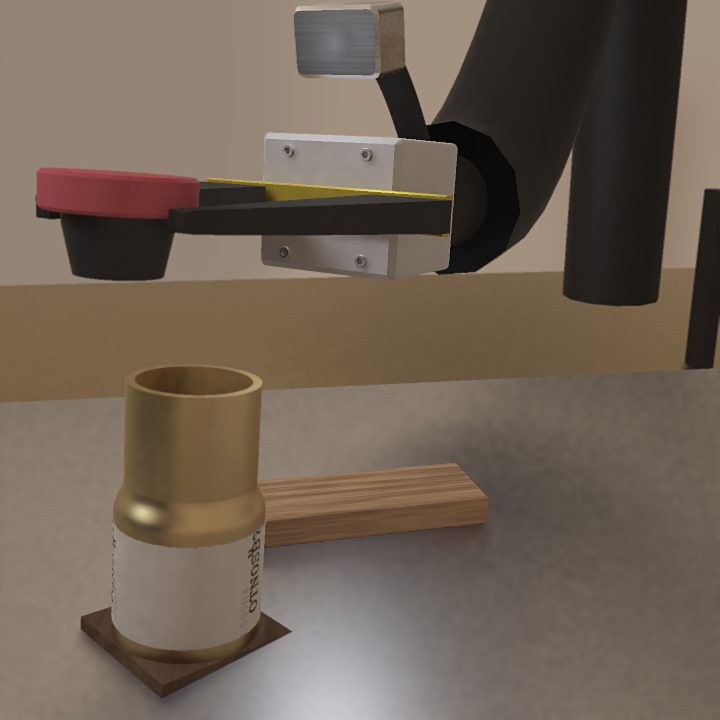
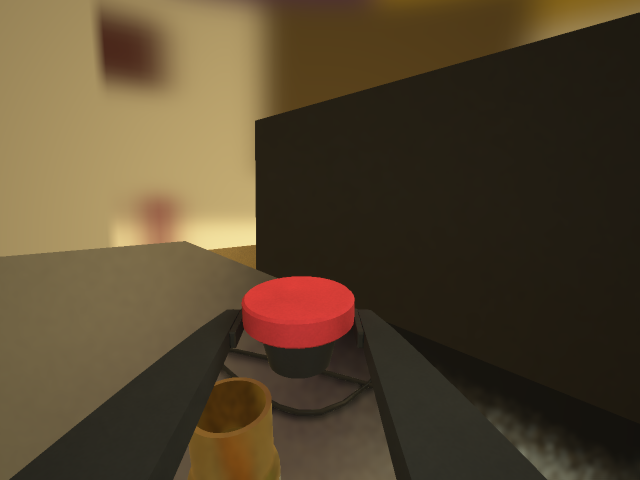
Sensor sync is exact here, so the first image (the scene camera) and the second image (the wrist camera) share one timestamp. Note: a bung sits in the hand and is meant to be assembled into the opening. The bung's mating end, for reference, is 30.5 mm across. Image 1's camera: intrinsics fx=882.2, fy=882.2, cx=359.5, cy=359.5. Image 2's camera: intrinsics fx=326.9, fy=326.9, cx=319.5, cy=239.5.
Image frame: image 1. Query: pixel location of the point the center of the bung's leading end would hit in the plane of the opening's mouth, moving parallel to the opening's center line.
[117, 358]
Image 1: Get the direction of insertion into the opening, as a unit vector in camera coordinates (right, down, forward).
[-0.07, 0.97, 0.22]
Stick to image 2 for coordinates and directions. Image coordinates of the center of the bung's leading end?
[299, 358]
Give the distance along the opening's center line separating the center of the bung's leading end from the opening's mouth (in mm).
24.0 mm
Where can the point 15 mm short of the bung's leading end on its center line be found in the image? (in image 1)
[119, 220]
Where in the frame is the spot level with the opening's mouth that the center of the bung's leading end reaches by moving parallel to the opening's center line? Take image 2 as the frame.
[300, 409]
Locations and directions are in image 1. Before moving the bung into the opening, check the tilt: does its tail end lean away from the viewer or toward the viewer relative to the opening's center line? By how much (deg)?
0 degrees
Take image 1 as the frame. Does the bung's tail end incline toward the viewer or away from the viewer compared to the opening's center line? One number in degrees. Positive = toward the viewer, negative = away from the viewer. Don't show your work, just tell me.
0
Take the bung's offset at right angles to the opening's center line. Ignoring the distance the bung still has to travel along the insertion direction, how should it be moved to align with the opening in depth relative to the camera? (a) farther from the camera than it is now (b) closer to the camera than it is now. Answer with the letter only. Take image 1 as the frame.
b
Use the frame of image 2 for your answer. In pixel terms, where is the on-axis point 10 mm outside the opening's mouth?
[228, 383]
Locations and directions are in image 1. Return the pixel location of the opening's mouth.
[194, 379]
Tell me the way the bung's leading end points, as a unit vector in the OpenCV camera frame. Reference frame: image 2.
[0.00, 0.97, 0.24]
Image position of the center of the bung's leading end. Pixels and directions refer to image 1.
[118, 274]
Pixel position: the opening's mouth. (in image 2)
[229, 404]
